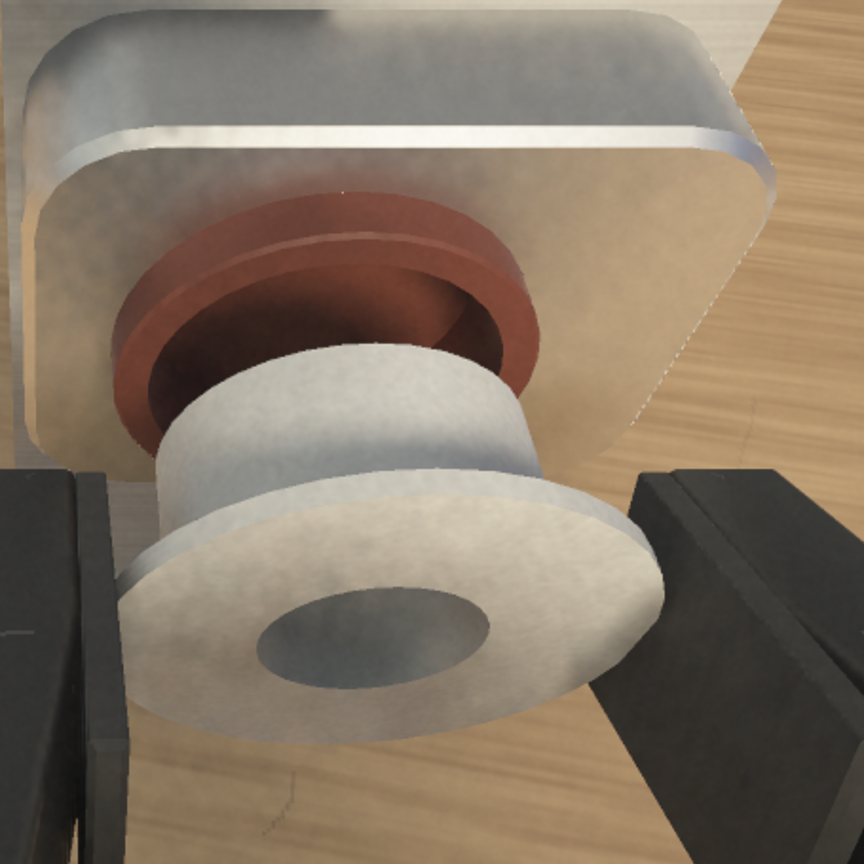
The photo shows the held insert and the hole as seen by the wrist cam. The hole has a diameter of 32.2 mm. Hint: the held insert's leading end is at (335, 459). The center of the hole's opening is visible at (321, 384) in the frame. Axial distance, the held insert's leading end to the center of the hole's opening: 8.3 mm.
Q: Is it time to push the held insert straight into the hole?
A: Yes. It's lined up and straight, so guide it straight in.
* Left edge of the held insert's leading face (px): (160, 488)
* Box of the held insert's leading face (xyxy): [156, 344, 523, 549]
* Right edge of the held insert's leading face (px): (524, 428)
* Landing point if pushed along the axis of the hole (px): (321, 385)
